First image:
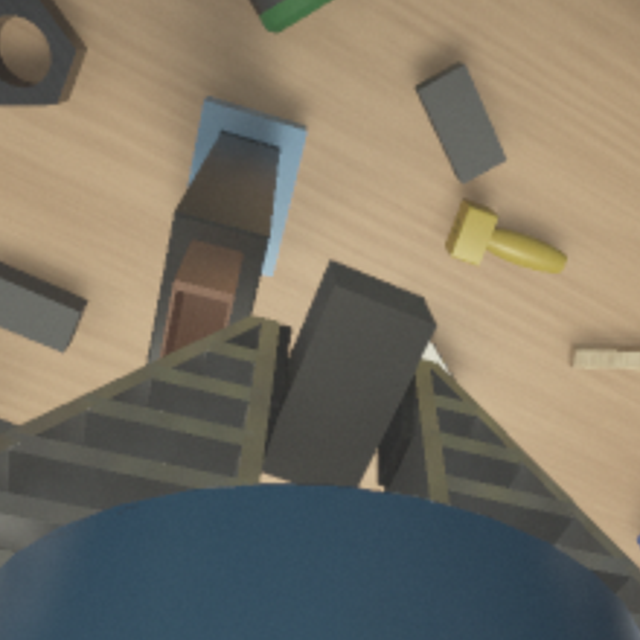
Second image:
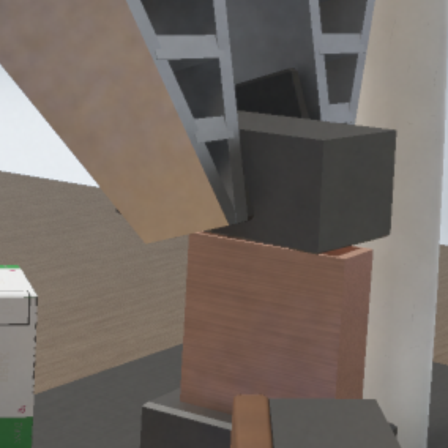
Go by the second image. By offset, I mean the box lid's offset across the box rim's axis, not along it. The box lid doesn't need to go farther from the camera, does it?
Yes, it does.

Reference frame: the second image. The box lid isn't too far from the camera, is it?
No, it isn't.

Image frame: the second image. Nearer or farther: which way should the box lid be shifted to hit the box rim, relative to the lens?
Farther

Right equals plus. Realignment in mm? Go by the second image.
3.8 mm

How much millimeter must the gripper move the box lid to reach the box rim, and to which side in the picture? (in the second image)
3.8 mm to the right
